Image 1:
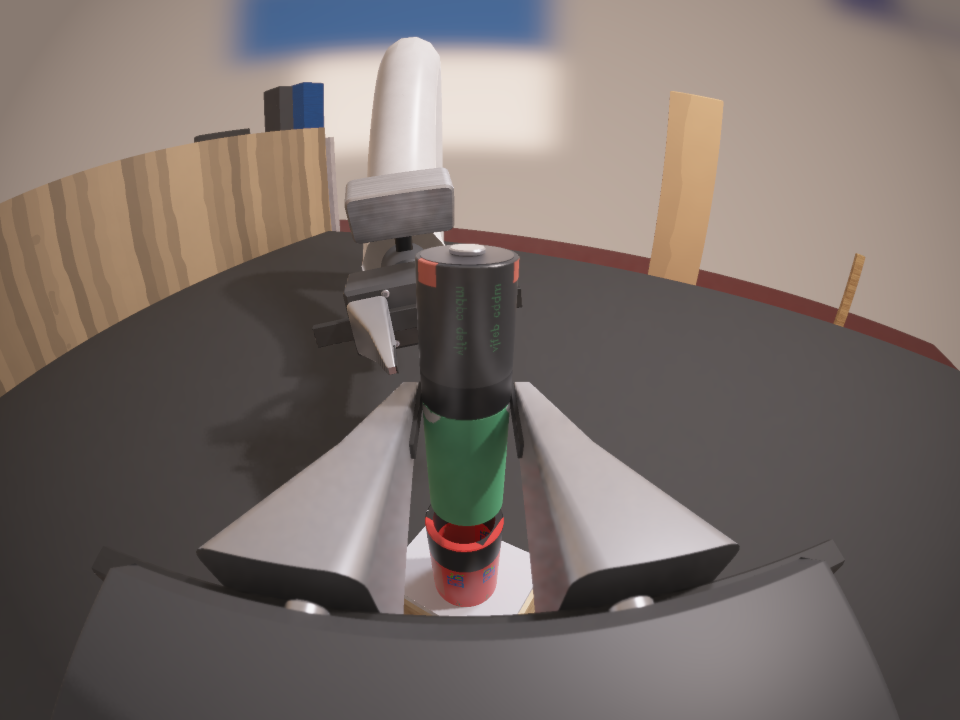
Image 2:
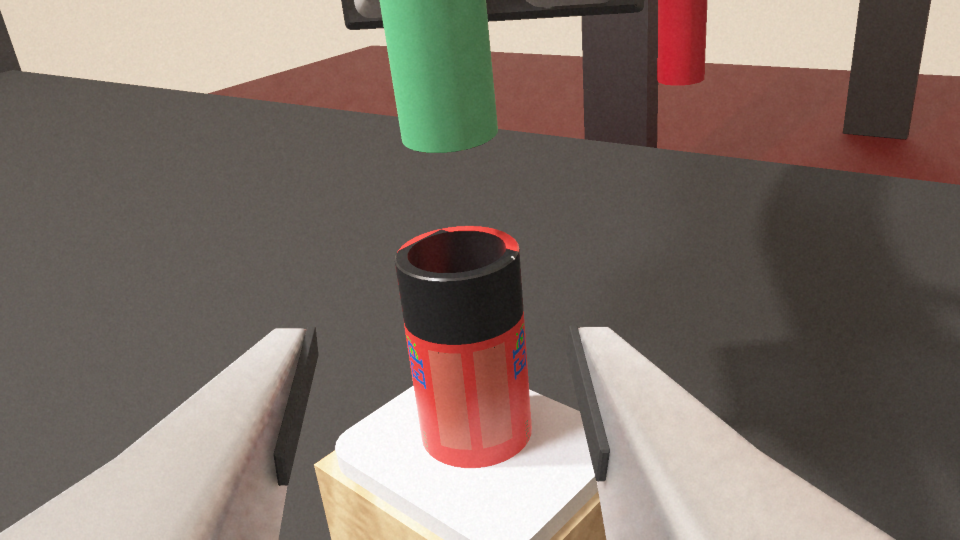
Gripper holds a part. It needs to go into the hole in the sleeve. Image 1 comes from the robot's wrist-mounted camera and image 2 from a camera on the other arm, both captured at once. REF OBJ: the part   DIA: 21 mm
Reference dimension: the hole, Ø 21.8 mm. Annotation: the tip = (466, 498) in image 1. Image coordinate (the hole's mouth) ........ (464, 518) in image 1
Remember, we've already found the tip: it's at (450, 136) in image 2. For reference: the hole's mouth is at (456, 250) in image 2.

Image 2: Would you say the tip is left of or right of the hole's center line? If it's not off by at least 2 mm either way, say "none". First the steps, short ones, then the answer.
Tip at (450, 136), hole at (456, 250)
Gap along the axis ≈ 23.1 mm
Pushed straight in, it lands at (460, 233)
Its miss has a component of 5.8 px right
Scale that way ≈ 4.43 px/mm
Offset = 5.8 / 4.43 = 1.3 mm
=> none
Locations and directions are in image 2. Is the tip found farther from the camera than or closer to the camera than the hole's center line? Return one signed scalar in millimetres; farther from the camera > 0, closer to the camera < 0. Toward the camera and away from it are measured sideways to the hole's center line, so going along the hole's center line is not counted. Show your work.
Image 2: tip at (450, 136), hole at (456, 250)
Image 1: tip at (466, 498), hole at (464, 518)
Let g be the gap along the axis, d the offset away from image 2's camera, and s the offset to the right in image 2
s ≈ 1.3 mm
In image 2 it looks 24.9 mm out along the axis: 0.91 g + 0.42 d = 24.9
In image 1 it looks 5.7 mm out along the axis: 0.58 g - 0.79 d - 0.18 s = 5.7
Solving: g = 23.0 mm, d = 9.4 mm
=> 9.4
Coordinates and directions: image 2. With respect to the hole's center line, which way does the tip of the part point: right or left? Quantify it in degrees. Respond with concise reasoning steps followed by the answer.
Tip at (450, 136)
20 mm back along its center line: (438, 43)
If it were straight, that would be at (440, 42)
The difference has a component of 1.9 px left
At about 4.87 px/mm, that's 1.9 / 4.87 = 0.4 mm
Its top leans asin(0.4 / 20) = 1° that way, so its tip points right
=> 1° right
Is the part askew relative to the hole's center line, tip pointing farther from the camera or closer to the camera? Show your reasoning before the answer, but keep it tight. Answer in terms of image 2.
If it were straight, the part would be seen about 74° from end-on
It's seen about 70° from end-on
Its top leans 74 - 70 = 4° closer to the camera, so its tip points farther from the camera
=> farther
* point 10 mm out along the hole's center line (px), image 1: (463, 501)
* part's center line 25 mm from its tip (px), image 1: (466, 432)
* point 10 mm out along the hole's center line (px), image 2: (452, 208)
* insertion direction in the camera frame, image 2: [0.09, 0.89, 0.44]
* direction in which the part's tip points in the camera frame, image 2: [0.10, 0.86, 0.50]
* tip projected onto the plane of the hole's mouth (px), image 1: (467, 540)
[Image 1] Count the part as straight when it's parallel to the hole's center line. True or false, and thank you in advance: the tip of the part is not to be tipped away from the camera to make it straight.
False
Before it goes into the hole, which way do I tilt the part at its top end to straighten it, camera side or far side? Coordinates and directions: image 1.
Camera side
